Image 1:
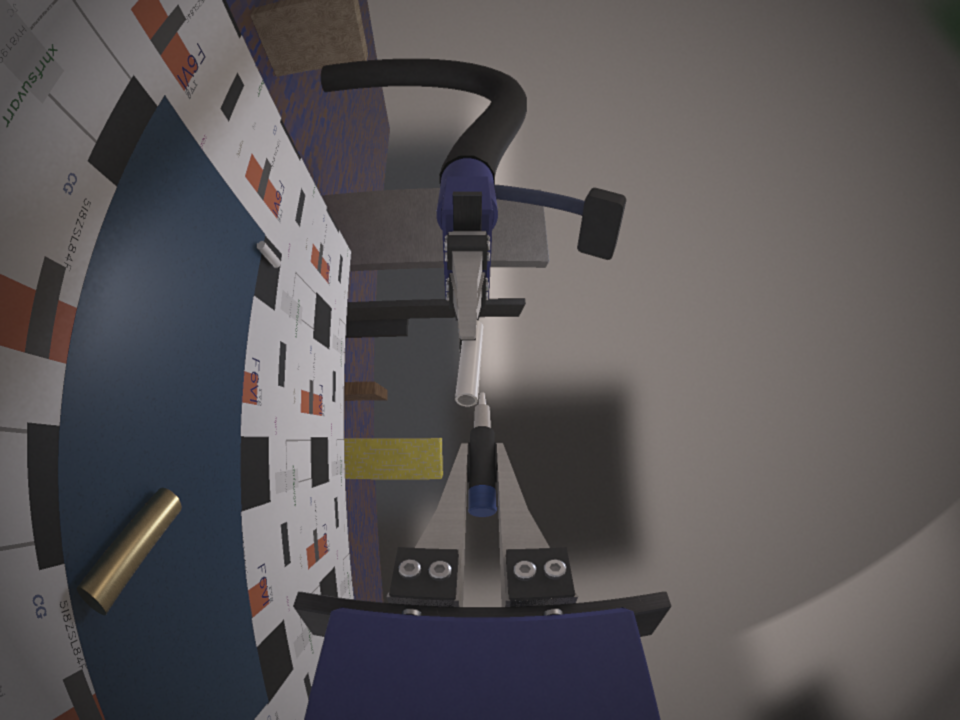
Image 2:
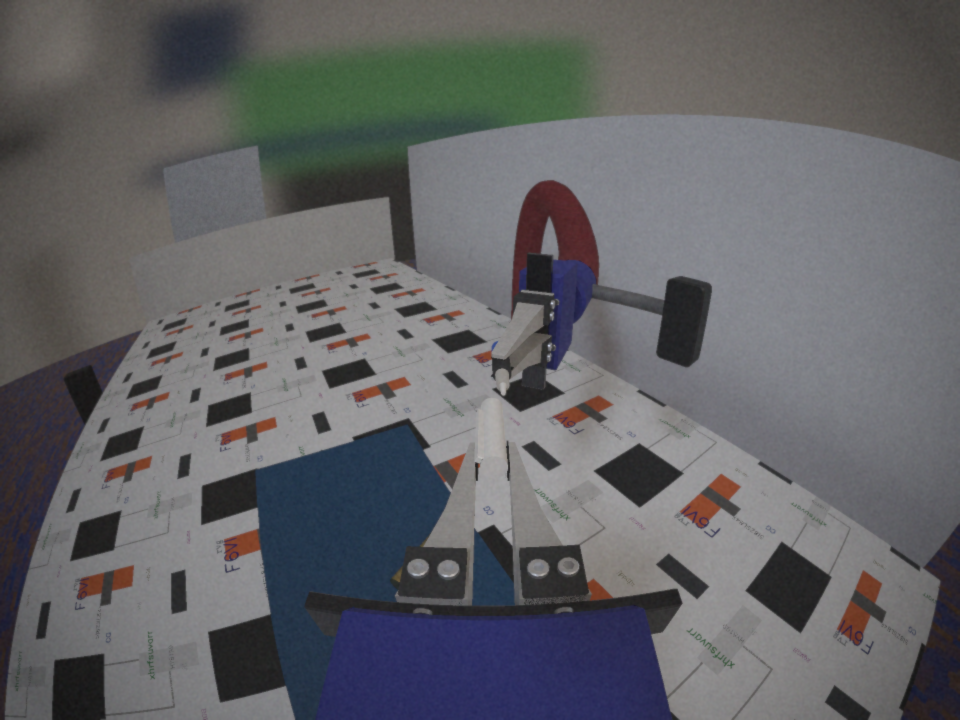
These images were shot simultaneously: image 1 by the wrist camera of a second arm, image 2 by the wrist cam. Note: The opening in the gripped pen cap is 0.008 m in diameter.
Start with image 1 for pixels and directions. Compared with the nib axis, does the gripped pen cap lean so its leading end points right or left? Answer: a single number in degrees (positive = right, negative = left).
-3
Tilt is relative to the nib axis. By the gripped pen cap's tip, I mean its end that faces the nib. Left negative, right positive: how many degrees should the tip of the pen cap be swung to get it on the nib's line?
3°
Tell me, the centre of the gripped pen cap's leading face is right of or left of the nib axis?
left
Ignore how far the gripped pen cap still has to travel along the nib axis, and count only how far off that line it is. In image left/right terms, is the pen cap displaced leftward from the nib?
Yes
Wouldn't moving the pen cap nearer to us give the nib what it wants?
Yes
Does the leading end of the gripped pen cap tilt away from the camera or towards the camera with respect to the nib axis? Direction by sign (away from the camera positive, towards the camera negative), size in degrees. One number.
1
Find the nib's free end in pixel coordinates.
[482, 393]
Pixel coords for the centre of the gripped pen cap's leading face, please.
[466, 400]
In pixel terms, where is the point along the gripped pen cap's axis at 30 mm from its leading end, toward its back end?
[471, 352]
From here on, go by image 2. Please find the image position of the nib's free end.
[503, 393]
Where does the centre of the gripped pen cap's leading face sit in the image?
[491, 407]
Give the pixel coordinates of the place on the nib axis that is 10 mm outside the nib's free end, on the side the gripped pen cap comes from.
[504, 404]
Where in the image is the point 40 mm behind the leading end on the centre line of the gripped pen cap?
[493, 454]
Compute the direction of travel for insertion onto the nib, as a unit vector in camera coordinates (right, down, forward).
[0.01, -0.42, 0.91]
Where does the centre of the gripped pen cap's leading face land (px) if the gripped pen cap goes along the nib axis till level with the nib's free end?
[491, 406]
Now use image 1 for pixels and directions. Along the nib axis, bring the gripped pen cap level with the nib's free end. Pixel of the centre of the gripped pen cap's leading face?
[466, 401]
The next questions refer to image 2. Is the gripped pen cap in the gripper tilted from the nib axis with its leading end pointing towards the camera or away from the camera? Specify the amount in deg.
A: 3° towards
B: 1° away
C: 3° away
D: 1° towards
C
